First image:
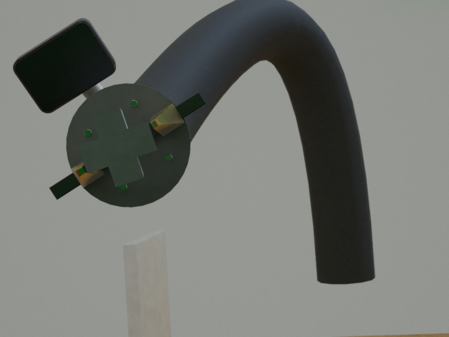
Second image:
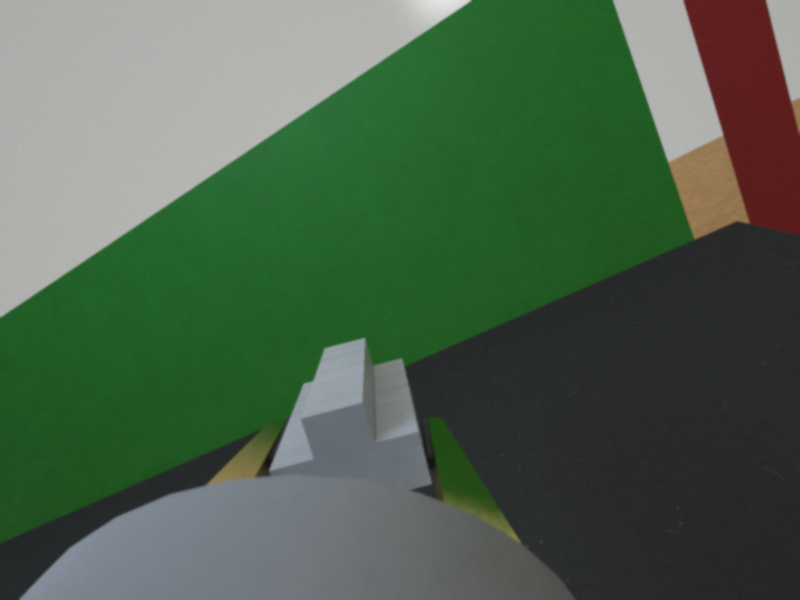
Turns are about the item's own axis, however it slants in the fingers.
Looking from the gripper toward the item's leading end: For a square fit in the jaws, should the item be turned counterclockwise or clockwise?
Clockwise
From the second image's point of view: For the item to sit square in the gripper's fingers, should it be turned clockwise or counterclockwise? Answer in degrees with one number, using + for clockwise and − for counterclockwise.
14
